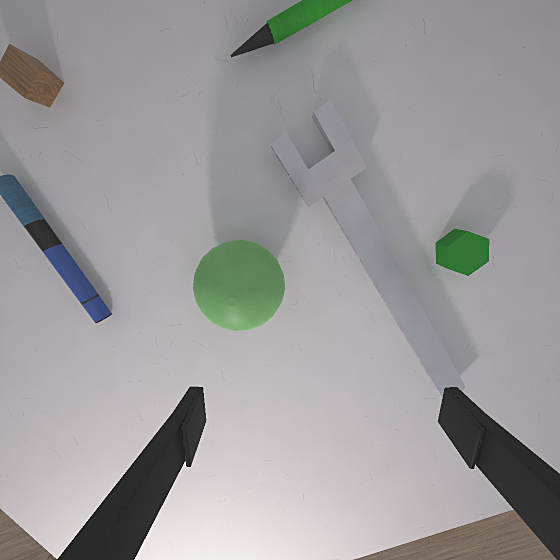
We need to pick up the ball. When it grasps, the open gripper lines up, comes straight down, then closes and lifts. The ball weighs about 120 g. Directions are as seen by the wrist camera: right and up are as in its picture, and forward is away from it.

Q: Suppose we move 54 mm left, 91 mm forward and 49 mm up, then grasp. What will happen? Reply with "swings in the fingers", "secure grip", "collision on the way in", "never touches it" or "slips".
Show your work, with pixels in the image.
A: Open fingertips: [168, 289] and [304, 289]
Their height above the table: 45 mm
Way in: clear.
The fingers overlap it by 28 mm from their tips.
Width at the pads: 69 mm
Once gripped, the pads press on it about 10° from head-on.
Weight: about 120 g
Center of mass: [240, 285], 0 mm horizontally from the middle of where it's gripped
The pads can hold that.
Answer: secure grip
